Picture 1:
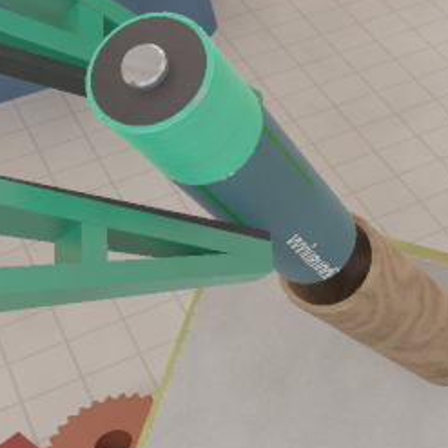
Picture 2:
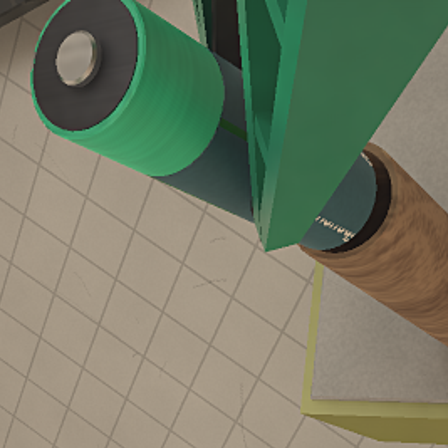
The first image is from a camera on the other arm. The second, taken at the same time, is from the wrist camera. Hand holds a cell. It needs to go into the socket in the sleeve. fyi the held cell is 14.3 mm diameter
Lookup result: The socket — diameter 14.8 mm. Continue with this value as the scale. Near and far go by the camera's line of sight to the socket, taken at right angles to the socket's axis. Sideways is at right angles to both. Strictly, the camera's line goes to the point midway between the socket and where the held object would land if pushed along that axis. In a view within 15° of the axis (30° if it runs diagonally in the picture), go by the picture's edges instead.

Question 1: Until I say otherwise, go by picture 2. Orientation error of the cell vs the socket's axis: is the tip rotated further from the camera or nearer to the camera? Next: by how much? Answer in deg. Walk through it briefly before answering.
Tip at (328, 196)
50 mm back along its center line: (83, 61)
If it were straight, that would be at (109, 21)
The difference has a component of 2.0 px further from the camera
At about 8.04 px/mm, that's 2.0 / 8.04 = 0.2 mm
Its tail end leans asin(0.2 / 50) = 0° that way
So: 0°
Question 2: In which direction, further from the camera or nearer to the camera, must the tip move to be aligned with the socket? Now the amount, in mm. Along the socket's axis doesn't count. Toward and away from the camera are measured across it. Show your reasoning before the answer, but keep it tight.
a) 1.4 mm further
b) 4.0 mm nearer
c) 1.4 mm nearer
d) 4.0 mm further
Picture 2: tip at (328, 196), socket at (341, 200)
Picture 1: tip at (311, 239), socket at (327, 260)
Let g be the gap along the axis, d the offset away from picture 2's camera, and s the offset downward in picture 2
s ≈ 0.7 mm
In picture 2 it looks 1.7 mm out along the axis: 0.51 g + 0.86 d = 1.7
In picture 1 it looks 3.7 mm out along the axis: 0.49 g - 0.83 d - 0.28 s = 3.7
Solving: g = 5.6 mm, d = -1.4 mm
So: a
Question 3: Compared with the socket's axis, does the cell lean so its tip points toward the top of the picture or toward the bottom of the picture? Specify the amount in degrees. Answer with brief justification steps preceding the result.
Tip at (328, 196)
50 mm back along its center line: (83, 61)
If it were straight, that would be at (109, 21)
The difference has a component of 48.2 px toward the bottom of the picture
At about 11.07 px/mm, that's 48.2 / 11.07 = 4.4 mm
Its tail end leans asin(4.4 / 50) = 5° that way, so its tip points toward the top of the picture
So: up, 5°
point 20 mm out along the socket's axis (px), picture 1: (269, 218)
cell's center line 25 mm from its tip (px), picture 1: (244, 170)
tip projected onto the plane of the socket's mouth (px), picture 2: (345, 209)
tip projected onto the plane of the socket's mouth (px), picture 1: (326, 250)
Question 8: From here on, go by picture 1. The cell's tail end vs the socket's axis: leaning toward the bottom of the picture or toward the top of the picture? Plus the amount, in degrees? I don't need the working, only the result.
up, 3°
